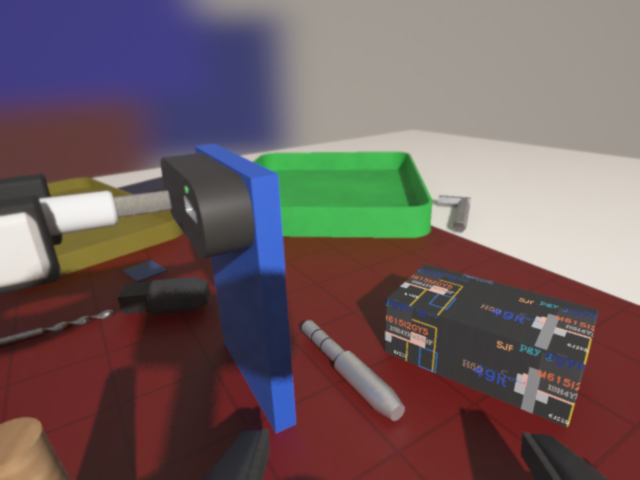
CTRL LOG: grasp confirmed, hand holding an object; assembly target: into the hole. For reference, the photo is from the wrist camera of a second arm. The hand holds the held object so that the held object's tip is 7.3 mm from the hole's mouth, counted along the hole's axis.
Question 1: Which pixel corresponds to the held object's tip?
(165, 201)
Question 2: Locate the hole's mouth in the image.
(190, 208)
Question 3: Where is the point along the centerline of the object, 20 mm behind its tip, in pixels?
(72, 214)
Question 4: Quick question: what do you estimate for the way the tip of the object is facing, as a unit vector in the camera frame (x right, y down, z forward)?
[0.83, -0.19, 0.52]
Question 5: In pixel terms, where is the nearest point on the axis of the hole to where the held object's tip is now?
(163, 213)
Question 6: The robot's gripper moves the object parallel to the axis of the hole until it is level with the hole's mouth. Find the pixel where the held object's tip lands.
(194, 196)
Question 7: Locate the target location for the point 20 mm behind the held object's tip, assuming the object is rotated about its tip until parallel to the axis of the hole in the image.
(73, 216)
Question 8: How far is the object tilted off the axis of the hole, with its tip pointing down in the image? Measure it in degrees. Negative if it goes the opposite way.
+2
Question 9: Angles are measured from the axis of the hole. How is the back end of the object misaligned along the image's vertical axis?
Tilted up
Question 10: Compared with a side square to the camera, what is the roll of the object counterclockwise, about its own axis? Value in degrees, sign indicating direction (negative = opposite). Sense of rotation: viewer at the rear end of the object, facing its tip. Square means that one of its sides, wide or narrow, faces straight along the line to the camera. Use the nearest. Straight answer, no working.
+2
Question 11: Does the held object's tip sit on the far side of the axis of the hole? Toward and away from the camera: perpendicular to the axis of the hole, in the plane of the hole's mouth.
no
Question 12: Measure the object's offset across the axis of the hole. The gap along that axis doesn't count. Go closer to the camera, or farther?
Farther.
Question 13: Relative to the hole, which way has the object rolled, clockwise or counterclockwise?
counterclockwise
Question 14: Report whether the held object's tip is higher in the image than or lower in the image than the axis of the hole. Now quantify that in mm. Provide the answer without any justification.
higher, 3 mm
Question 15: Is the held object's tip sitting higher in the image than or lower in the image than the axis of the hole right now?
higher
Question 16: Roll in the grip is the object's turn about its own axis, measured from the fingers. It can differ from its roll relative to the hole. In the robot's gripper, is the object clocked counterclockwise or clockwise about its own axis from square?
counterclockwise
